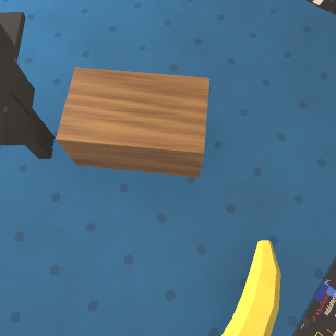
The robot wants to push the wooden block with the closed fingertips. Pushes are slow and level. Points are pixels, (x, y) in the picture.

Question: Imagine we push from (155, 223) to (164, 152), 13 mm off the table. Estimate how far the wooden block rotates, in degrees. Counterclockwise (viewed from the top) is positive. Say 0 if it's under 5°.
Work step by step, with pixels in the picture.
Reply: In the picture, it goes mostly up.
The center of mass is at (139, 124). Projected to the push's height, it's at (141, 131).
The push's line passes right of the center of mass.
Pushing up, right of the center of mass, turns it counterclockwise.
Answer: 17
